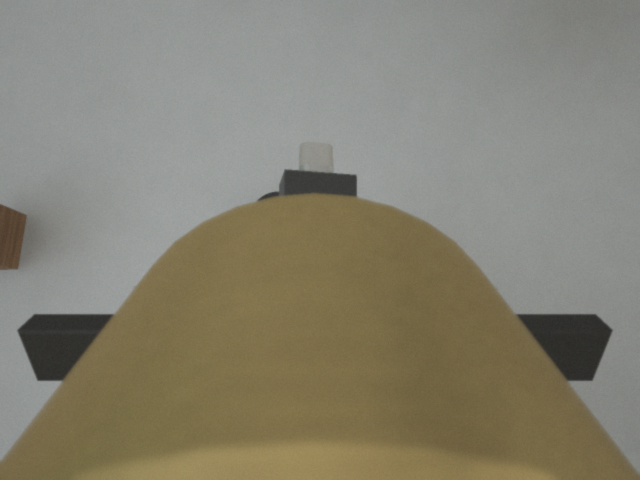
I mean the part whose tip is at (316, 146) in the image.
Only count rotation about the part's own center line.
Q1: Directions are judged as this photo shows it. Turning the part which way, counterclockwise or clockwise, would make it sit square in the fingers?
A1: Counterclockwise
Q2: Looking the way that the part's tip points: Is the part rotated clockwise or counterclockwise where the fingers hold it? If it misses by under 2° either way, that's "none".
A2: Clockwise
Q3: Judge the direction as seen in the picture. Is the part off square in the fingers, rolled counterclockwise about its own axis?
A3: No
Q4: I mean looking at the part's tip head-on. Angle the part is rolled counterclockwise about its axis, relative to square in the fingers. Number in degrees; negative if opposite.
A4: 12
